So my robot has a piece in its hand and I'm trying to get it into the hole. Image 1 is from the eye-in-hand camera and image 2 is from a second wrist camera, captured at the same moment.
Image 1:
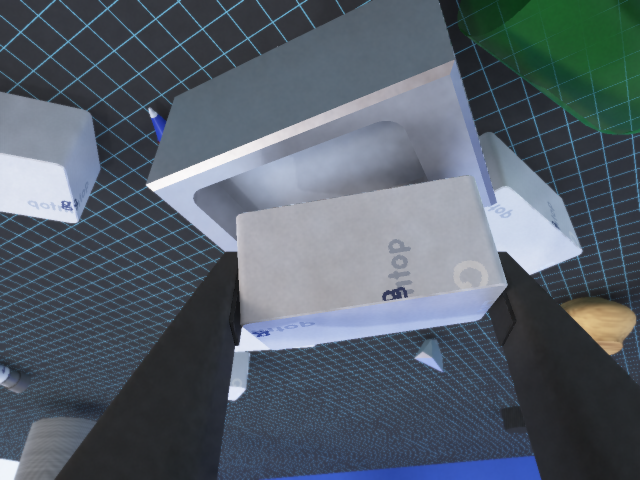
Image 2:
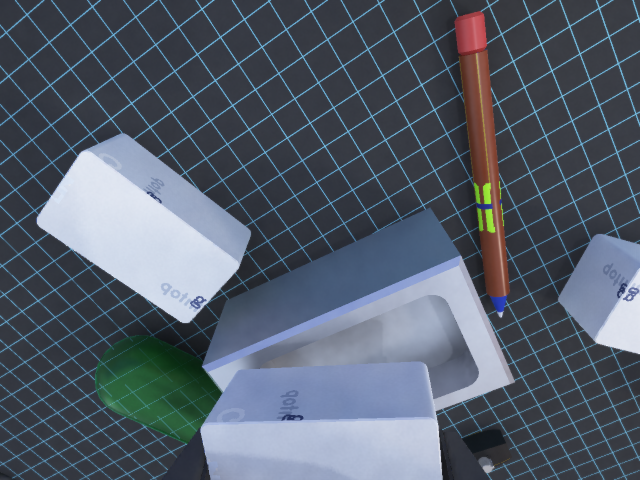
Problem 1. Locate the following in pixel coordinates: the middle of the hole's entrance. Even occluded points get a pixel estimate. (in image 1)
(314, 201)

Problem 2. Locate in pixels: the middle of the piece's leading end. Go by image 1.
(356, 222)

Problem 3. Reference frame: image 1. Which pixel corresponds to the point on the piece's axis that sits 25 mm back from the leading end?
(372, 320)

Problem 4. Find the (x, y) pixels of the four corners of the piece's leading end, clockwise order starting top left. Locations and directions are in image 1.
(233, 213), (476, 172), (456, 230), (264, 261)

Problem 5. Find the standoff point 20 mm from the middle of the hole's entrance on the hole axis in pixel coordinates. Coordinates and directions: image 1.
(312, 263)

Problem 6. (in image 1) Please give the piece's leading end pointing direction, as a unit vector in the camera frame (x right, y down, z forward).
[-0.12, -0.90, 0.42]

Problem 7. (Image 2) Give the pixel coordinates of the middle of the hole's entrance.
(368, 374)

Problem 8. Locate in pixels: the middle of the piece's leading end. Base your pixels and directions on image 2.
(333, 413)

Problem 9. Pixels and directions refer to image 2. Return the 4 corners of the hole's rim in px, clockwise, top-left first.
(251, 368), (441, 288), (483, 380), (307, 446)

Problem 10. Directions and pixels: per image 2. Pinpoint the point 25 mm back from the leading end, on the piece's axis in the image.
(321, 477)

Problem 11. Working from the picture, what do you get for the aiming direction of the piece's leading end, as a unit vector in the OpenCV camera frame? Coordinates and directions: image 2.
[0.14, -0.22, 0.97]

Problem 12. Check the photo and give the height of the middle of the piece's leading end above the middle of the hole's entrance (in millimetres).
10.7 mm

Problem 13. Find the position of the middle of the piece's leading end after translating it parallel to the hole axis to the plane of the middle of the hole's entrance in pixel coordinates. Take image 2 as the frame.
(332, 386)

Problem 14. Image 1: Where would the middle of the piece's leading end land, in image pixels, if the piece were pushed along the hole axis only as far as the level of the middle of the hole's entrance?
(354, 190)

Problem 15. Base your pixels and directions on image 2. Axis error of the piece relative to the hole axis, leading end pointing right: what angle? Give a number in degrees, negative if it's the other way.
7

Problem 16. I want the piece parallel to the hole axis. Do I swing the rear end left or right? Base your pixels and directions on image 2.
Right

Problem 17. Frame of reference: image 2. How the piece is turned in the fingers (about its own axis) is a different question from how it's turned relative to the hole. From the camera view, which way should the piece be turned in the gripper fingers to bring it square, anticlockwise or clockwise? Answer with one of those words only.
clockwise

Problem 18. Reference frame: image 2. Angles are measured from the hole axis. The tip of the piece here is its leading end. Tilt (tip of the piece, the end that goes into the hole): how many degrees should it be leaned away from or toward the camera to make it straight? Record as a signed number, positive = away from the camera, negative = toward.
-12°

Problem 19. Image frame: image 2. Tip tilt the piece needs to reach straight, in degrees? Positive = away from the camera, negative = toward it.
-12°

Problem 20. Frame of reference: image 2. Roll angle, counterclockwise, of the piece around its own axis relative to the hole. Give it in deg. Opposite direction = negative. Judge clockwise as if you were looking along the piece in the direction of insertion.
-19

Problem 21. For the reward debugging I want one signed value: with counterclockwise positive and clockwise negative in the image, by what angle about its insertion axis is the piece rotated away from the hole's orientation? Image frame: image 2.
-19°

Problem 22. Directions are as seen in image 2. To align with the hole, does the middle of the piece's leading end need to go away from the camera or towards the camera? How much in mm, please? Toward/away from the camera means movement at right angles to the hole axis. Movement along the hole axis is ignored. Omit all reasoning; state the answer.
Towards, 3.6 mm

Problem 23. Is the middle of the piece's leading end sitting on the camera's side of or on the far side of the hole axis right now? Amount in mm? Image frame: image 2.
Far side, 3.6 mm
